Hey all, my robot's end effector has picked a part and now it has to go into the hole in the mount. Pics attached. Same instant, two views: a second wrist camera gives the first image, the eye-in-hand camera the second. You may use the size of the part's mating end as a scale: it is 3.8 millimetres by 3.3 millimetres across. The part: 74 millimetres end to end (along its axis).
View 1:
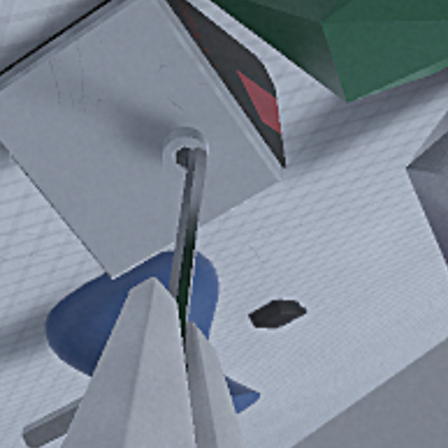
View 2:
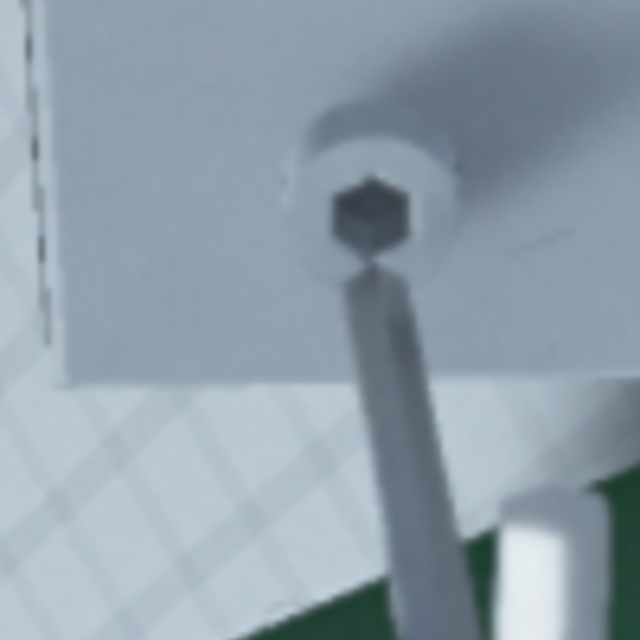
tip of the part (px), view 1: (198, 155)
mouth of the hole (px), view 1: (185, 157)
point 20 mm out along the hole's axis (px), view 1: (183, 205)
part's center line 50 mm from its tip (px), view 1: (180, 286)
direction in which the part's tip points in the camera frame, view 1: [0.11, -0.51, 0.85]
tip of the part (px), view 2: (374, 296)
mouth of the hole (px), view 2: (373, 219)
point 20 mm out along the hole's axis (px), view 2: (388, 404)
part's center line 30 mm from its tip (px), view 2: (427, 575)
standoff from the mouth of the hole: 2 mm
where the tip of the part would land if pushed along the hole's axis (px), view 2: (373, 274)
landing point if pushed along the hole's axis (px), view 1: (198, 150)
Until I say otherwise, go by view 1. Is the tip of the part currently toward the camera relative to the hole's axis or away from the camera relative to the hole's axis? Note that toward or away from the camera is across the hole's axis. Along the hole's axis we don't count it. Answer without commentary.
toward
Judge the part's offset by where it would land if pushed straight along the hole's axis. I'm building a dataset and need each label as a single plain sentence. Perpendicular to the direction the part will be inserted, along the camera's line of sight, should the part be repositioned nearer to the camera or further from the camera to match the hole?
It should be repositioned further from the camera.
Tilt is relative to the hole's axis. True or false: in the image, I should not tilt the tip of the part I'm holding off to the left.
False
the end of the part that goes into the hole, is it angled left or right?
right
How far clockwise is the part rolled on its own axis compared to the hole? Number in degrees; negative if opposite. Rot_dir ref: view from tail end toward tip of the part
0
